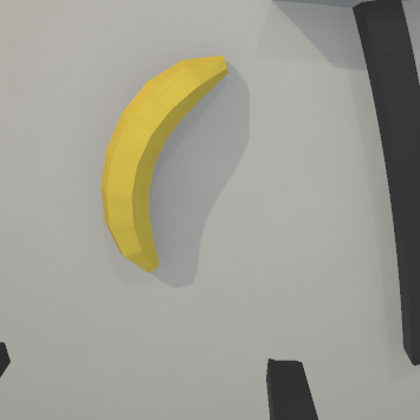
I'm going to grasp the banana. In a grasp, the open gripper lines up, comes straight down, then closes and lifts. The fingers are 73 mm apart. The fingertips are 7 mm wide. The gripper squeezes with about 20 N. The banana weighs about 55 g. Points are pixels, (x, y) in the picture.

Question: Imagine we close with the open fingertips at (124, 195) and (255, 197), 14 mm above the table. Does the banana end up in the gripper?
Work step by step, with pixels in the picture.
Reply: Way in: a finger hits the banana at (118, 194).
Answer: No
